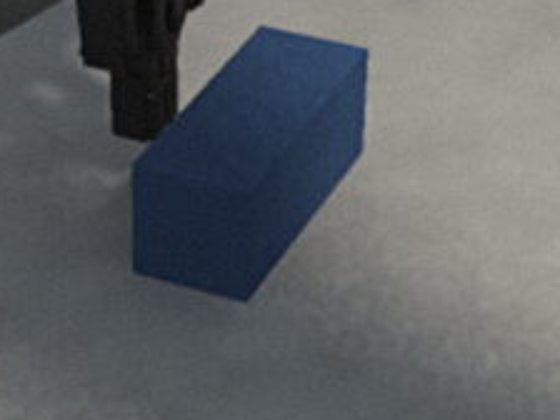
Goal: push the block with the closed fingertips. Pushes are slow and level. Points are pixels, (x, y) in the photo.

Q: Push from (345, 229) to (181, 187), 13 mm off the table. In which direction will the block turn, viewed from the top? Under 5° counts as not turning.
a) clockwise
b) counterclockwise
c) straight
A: a
